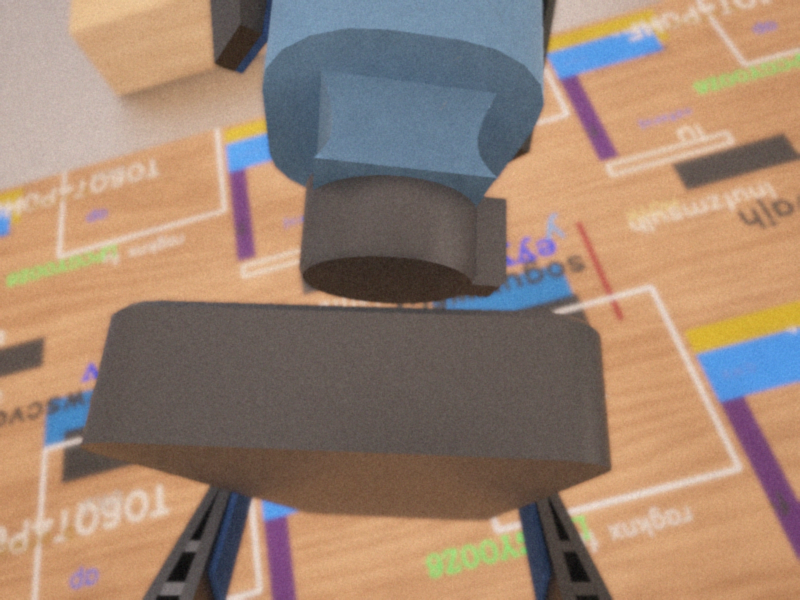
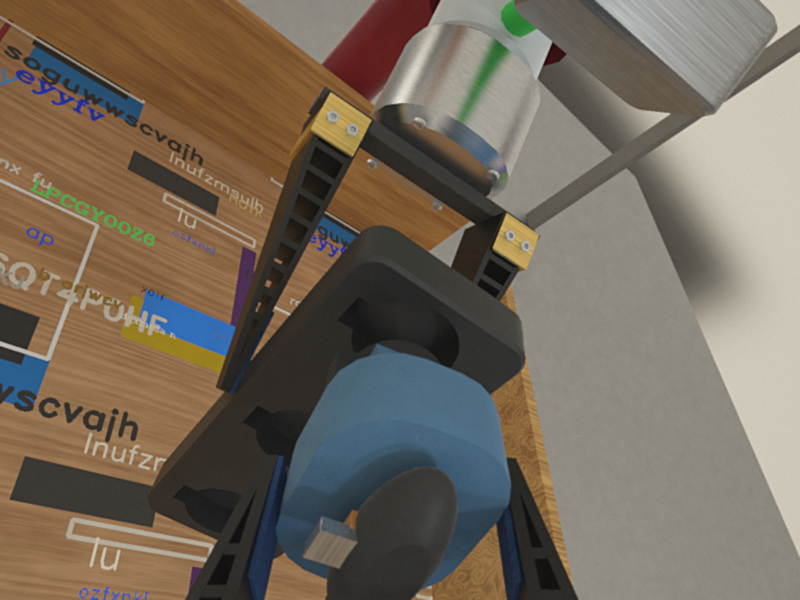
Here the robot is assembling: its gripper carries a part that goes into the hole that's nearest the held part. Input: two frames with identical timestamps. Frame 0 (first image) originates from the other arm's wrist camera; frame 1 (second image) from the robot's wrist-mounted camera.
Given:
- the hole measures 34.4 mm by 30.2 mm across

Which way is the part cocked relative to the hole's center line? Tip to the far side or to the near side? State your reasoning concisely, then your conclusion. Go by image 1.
Tip at (387, 283)
30 mm back along its center line: (396, 105)
If it were straight, that would be at (396, 119)
The difference has a component of 15.4 px to the near side
At about 4.01 px/mm, that's 15.4 / 4.01 = 3.8 mm
Its back end leans asin(3.8 / 30) = 7° that way, so its tip points to the far side
So: Far side
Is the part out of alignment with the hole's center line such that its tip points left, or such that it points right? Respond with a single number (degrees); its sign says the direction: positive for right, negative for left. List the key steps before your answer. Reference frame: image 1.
Tip at (387, 283)
30 mm back along its center line: (396, 105)
If it were straight, that would be at (396, 119)
The difference has a component of 1.6 px left
At about 6.07 px/mm, that's 1.6 / 6.07 = 0.3 mm
Its back end leans asin(0.3 / 30) = 1° that way, so its tip points right
So: +1
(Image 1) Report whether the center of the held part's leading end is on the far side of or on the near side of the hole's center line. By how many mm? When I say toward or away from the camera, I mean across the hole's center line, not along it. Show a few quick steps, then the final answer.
Image 1: tip at (387, 283), hole at (381, 354)
Image 2: tip at (395, 378), hole at (405, 344)
Let g be the gap along the axis, d the offset away from image 1's camera, and s the offset to the right in image 1
s ≈ 0.3 mm
In image 1 it looks 10.6 mm out along the axis: 0.96 g - 0.29 d = 10.6
In image 2 it looks 9.3 mm out along the axis: 0.67 g + 0.66 d - 0.34 s = 9.3
Solving: g = 11.7 mm, d = 2.3 mm
So: Far side, 2.3 mm
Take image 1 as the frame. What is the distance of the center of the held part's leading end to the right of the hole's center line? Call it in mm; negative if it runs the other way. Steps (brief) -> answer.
Tip at (387, 283), hole at (381, 354)
Gap along the axis ≈ 11.8 mm
Pushed straight in, it lands at (382, 359)
Its miss has a component of 2.2 px right
Scale that way ≈ 7.13 px/mm
Offset = 2.2 / 7.13 = 0.3 mm
So: +0.3
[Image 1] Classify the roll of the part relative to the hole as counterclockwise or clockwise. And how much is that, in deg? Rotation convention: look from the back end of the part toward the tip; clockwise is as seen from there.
Counterclockwise, 11°
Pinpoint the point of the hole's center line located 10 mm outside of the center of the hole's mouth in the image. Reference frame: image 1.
(384, 288)
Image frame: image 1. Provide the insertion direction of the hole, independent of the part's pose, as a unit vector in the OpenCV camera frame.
[-0.04, 0.93, -0.38]
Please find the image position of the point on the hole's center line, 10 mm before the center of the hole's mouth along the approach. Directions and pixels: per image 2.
(401, 369)
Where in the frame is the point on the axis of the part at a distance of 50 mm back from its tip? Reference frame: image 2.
(388, 542)
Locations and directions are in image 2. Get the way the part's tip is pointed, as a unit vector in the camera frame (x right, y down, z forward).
[0.01, -0.52, 0.85]
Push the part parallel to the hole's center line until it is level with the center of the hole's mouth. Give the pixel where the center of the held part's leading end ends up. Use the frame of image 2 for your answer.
(399, 349)
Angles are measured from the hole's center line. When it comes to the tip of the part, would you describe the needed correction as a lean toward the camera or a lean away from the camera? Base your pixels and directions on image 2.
Toward
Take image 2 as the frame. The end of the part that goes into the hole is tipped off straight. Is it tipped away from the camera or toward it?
away
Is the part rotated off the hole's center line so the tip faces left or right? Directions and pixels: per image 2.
Left
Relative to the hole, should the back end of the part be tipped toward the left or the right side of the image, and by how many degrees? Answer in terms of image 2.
Toward the left side, 4 degrees
